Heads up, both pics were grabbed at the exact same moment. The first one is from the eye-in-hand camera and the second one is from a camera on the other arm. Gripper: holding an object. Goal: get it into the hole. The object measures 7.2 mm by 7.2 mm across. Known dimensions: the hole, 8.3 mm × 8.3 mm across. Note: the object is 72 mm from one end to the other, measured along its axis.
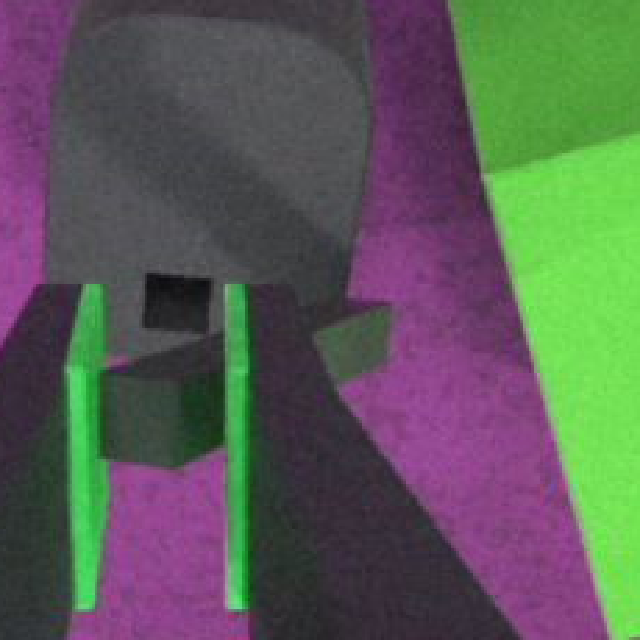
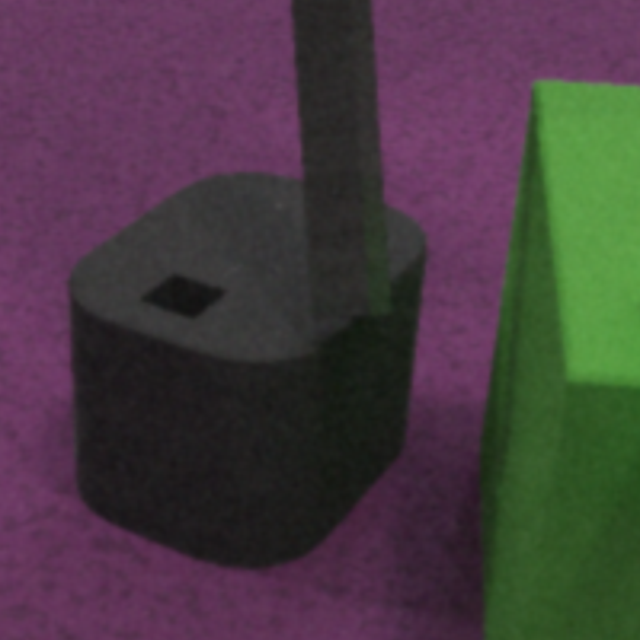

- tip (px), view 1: (360, 328)
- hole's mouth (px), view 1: (176, 304)
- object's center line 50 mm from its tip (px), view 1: (225, 384)
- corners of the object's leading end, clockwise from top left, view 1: (335, 295), (393, 302), (386, 361), (329, 353)
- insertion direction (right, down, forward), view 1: [0.04, -0.59, 0.80]
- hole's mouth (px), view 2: (183, 295)
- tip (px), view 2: (352, 317)
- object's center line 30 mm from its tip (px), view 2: (335, 61)
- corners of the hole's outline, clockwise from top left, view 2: (137, 300), (173, 272), (228, 290), (193, 319)
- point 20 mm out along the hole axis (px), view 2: (185, 148)
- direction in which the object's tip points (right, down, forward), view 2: [0.07, 1.00, 0.05]
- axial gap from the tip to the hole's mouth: 3.6 mm
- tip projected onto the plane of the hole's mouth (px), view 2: (349, 342)
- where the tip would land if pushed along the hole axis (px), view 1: (359, 312)

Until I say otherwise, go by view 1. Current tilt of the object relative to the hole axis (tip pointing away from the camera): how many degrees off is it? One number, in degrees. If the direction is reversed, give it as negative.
27

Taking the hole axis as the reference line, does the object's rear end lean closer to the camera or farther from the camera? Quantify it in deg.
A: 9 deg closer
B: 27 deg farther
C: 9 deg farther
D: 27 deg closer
D

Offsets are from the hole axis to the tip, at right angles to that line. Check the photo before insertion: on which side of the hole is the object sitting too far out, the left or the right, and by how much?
The right, 22.5 mm

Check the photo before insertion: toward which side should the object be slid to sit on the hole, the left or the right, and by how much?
The left, 22.5 mm

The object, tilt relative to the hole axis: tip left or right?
right

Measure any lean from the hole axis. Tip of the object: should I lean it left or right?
Left.

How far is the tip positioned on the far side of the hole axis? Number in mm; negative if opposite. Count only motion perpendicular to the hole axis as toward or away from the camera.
0.8
